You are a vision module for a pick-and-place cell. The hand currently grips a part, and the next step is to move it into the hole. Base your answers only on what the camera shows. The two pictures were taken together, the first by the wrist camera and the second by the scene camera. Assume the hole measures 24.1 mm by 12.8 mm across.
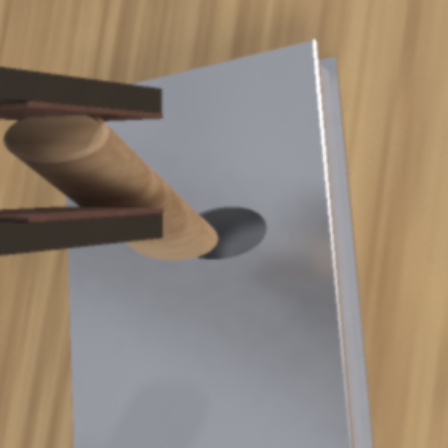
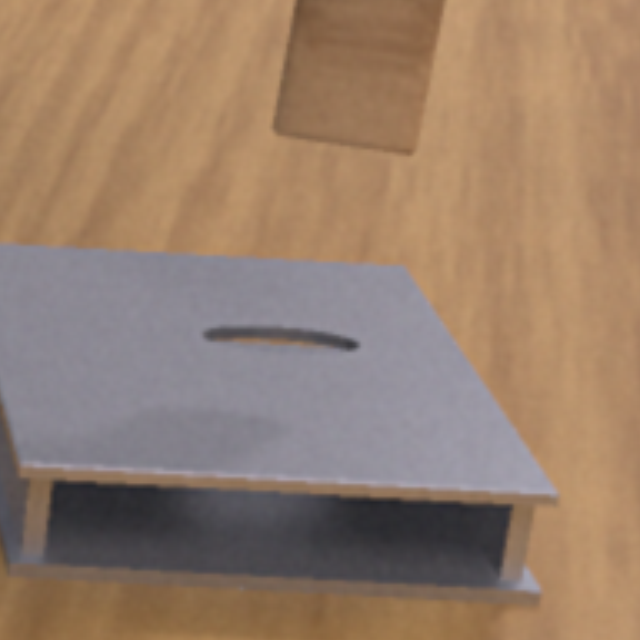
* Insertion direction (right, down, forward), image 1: [0.52, 0.16, 0.84]
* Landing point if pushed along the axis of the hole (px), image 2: x=312, y=354
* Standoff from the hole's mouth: 32.1 mm
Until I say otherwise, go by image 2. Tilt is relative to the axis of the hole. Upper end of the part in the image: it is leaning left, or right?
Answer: right
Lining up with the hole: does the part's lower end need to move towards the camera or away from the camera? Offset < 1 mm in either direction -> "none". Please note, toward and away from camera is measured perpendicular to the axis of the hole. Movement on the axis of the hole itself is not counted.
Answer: Away
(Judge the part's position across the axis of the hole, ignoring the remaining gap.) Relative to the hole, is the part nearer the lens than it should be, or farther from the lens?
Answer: Nearer
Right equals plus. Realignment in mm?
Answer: -5.0 mm
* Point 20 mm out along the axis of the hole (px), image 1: x=182, y=221
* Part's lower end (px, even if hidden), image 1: x=173, y=239
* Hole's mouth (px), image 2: x=280, y=339
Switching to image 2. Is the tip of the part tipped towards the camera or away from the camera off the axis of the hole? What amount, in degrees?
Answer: 13 deg towards
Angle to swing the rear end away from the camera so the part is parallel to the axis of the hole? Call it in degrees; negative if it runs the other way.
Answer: -13
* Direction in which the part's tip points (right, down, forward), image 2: [-0.14, 0.97, 0.21]
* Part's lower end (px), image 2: x=343, y=145
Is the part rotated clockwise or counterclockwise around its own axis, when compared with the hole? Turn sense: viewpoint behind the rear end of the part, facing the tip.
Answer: Clockwise
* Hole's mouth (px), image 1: x=221, y=233
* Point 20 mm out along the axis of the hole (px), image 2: x=298, y=212
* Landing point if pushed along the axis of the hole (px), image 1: x=236, y=256
